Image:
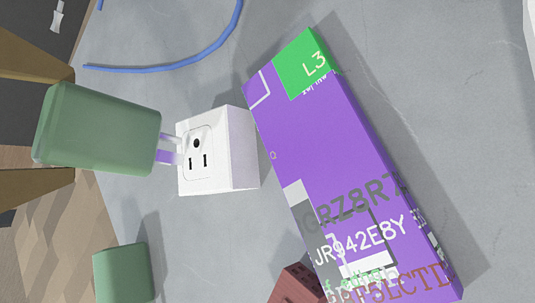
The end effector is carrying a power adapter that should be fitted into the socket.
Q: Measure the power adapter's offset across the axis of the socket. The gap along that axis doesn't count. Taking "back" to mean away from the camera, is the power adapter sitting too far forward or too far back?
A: too far back
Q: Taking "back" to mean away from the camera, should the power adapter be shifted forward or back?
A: forward
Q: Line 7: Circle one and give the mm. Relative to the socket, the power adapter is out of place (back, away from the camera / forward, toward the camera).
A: Back, away from the camera, 7.7 mm
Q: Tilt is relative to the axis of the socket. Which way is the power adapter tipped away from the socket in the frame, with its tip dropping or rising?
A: dropping
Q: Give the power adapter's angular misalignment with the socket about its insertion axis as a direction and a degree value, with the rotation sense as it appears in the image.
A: clockwise 10 deg
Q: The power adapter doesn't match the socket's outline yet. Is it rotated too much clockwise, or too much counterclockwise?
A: It's rotated too much clockwise.
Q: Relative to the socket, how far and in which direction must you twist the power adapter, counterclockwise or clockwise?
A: Twist it 10° counterclockwise.
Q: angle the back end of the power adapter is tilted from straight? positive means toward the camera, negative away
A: -5°
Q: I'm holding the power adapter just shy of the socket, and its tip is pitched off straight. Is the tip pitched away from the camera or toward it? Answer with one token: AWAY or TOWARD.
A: TOWARD
